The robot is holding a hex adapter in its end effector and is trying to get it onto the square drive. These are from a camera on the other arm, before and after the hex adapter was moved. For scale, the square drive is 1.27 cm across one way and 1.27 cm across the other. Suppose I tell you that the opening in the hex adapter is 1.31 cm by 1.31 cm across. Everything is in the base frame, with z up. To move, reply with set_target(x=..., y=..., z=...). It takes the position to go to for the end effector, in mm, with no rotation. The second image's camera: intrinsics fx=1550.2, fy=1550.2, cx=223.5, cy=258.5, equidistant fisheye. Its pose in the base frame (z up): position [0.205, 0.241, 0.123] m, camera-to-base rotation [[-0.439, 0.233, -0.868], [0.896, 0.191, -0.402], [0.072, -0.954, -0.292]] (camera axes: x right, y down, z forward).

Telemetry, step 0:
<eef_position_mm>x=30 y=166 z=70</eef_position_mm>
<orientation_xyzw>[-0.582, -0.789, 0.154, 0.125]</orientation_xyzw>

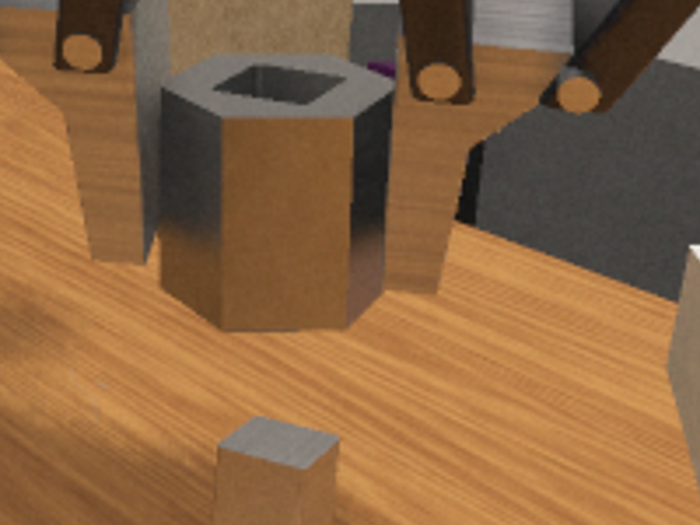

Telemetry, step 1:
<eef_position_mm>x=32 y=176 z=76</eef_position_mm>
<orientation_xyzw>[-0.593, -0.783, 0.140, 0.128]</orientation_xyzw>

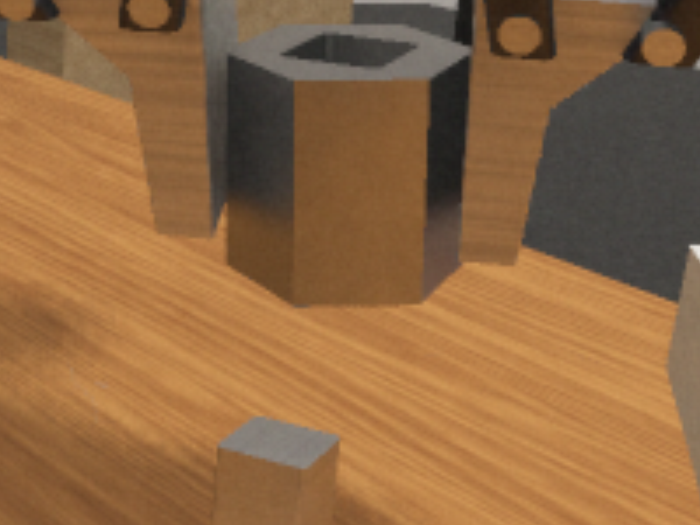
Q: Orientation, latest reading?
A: [-0.593, -0.783, 0.140, 0.128]
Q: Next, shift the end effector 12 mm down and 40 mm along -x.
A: set_target(x=-8, y=176, z=64)
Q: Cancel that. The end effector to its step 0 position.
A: set_target(x=30, y=166, z=70)
